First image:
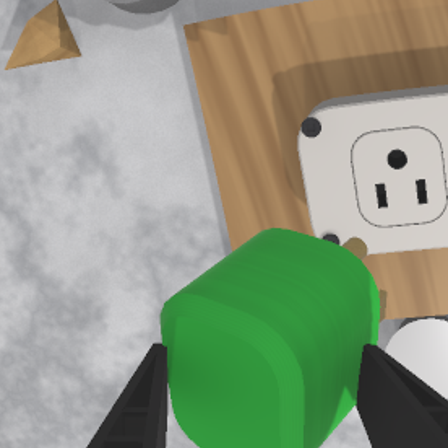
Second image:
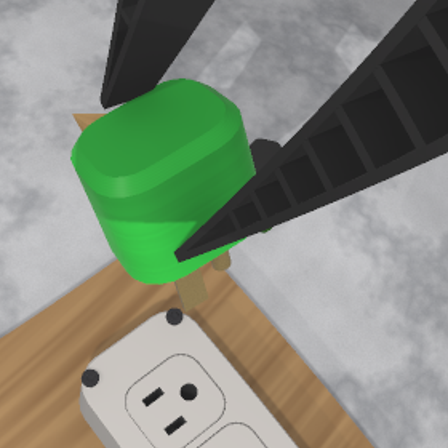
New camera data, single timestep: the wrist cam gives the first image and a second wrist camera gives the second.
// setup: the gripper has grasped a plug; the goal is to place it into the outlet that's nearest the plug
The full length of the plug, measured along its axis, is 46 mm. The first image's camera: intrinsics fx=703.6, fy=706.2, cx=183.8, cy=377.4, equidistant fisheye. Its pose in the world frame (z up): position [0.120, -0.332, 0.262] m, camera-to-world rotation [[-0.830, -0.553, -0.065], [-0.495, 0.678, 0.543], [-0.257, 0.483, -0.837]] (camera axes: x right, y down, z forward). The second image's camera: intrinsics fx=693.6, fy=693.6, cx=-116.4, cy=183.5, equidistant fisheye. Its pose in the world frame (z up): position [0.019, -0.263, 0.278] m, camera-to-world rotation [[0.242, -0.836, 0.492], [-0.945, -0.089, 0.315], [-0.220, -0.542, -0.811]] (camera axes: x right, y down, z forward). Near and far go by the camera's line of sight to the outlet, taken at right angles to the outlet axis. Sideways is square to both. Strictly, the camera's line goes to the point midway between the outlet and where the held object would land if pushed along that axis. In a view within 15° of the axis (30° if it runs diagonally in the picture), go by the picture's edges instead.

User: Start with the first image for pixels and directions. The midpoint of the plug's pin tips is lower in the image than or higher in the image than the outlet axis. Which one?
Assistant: lower

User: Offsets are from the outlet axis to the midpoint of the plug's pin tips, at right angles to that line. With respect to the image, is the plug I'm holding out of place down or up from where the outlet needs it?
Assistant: down

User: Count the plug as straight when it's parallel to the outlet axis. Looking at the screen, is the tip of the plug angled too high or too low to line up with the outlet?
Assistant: Too high

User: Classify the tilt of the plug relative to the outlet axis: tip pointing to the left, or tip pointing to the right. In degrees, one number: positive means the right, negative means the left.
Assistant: +25

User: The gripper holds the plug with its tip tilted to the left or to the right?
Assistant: The tip is tilted to the right.

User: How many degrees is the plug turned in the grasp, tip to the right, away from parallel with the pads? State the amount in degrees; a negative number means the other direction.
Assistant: +39

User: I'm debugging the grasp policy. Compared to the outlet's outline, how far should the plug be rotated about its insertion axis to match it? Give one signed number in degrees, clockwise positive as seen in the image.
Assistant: -12°

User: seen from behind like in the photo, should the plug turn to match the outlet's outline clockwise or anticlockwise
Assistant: anticlockwise
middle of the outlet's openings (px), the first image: [399, 177]
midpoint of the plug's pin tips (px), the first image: [357, 272]
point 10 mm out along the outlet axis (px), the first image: [400, 185]
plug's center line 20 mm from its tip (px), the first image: [306, 320]
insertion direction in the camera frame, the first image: [0.26, -0.48, 0.84]
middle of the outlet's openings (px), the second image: [175, 402]
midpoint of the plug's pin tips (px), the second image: [202, 277]
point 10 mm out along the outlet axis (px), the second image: [180, 394]
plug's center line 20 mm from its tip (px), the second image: [183, 218]
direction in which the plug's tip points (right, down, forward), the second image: [0.49, 0.73, 0.47]
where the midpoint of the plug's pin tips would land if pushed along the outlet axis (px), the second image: [157, 378]
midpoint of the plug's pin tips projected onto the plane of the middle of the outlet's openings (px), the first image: [365, 180]
